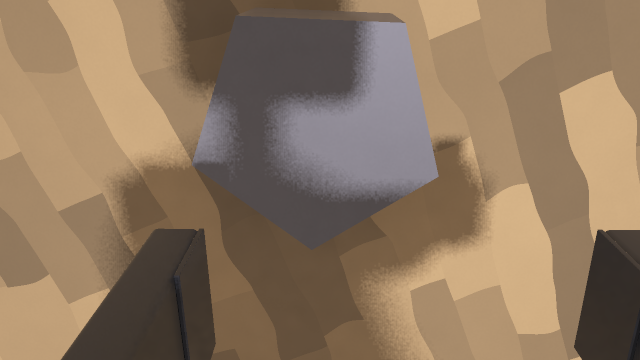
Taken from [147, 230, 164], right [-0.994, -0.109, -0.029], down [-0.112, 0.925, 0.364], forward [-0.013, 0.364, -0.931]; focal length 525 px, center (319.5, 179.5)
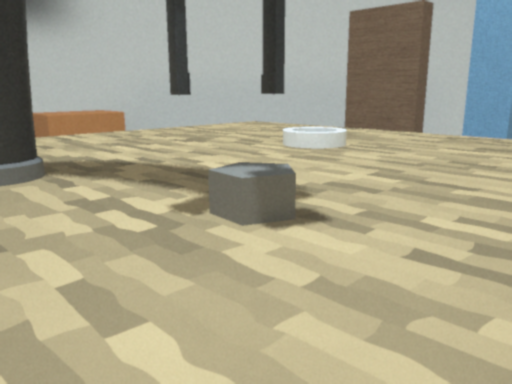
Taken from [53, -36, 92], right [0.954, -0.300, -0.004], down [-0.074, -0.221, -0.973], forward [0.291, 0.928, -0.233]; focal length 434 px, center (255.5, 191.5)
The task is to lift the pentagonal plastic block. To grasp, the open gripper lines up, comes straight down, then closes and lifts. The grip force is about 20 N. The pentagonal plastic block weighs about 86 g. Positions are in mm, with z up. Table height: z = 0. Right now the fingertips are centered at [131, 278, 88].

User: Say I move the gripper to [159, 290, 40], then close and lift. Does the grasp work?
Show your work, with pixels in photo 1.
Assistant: Open fingertips: [143, 214] and [382, 214]
Their height above the table: 40 mm
Way in: clear.
Between the pads: nothing. They close 6 mm short of it.
Answer: No

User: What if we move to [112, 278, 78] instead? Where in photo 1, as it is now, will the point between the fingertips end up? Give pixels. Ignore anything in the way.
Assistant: [490, 270]

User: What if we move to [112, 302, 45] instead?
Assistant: [434, 282]

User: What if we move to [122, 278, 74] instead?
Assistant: [433, 256]

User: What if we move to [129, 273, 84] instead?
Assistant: [408, 253]

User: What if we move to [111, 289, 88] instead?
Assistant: [493, 355]

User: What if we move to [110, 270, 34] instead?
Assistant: [459, 155]
